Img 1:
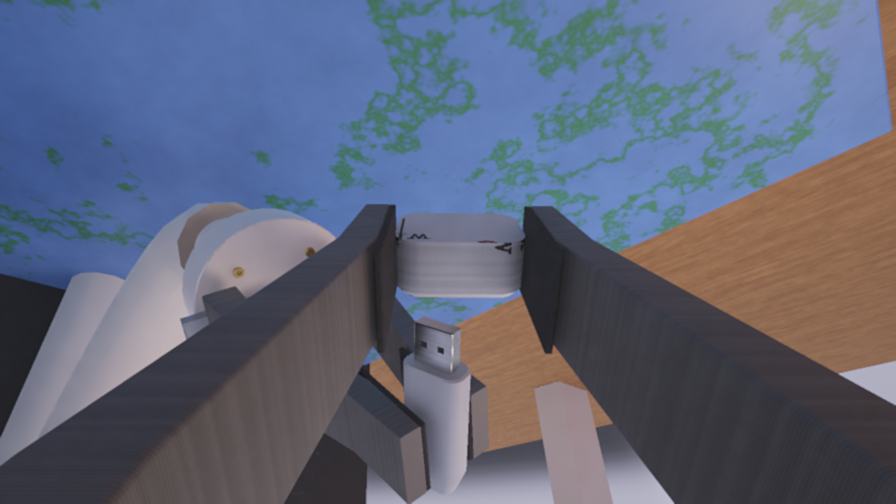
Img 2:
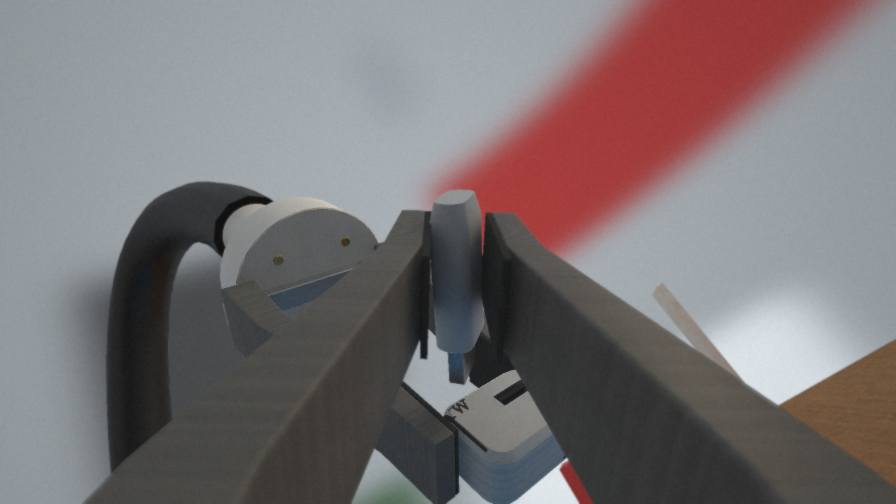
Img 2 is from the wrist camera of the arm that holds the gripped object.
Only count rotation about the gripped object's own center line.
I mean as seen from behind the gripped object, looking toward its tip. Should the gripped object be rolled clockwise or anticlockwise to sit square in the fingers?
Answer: anticlockwise
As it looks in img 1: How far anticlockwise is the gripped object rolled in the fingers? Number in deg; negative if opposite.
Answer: 19
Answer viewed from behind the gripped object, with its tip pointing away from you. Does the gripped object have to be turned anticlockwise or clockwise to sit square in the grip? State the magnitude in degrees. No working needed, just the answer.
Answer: 19° anticlockwise
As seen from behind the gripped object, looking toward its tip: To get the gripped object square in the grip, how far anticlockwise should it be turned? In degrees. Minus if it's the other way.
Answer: 19
